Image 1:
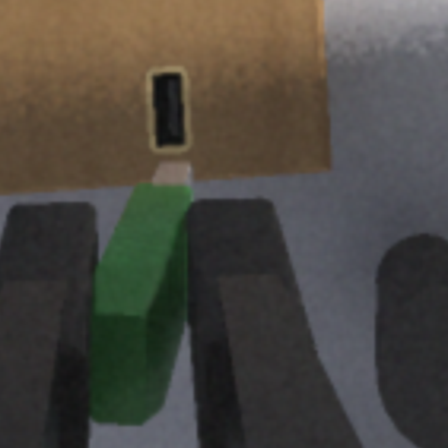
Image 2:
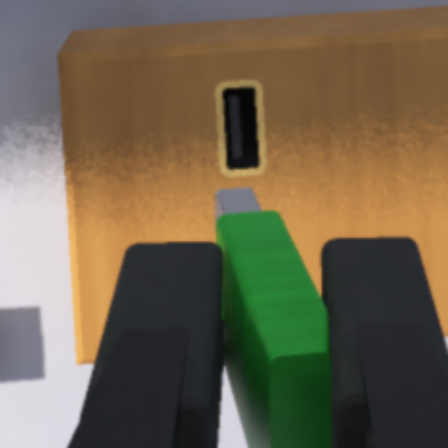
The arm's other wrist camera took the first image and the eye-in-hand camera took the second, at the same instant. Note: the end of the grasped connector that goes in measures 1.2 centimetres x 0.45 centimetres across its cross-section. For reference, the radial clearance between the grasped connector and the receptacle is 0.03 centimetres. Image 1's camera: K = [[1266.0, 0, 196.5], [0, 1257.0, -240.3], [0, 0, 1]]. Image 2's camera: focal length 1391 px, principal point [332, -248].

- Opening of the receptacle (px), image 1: [168, 109]
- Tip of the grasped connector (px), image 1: [176, 206]
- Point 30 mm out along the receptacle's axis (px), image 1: [173, 170]
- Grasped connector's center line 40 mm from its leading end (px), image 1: [125, 349]
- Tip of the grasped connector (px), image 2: [234, 237]
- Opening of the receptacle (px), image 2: [241, 128]
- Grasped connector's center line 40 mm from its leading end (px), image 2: [292, 393]
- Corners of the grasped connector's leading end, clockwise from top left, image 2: [215, 189], [252, 186], [253, 285], [215, 288]
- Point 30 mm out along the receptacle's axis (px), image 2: [236, 193]
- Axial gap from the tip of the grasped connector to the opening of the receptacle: 0.0450 m
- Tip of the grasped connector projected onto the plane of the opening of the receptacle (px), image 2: [241, 130]
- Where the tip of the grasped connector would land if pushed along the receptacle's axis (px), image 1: [168, 108]
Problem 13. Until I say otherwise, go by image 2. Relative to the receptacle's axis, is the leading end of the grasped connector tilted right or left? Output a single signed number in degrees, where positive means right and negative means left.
-9
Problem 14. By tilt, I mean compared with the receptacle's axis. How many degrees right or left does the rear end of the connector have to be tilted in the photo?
9° left.
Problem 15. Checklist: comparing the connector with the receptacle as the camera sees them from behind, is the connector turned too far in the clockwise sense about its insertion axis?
Yes
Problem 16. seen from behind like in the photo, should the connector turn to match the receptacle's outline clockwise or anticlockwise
anticlockwise
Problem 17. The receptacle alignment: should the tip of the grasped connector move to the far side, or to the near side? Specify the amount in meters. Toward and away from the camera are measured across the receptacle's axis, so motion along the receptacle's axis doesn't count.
Near side, 0.0003 m
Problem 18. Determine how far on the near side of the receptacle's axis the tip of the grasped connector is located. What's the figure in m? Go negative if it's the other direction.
-0.0003
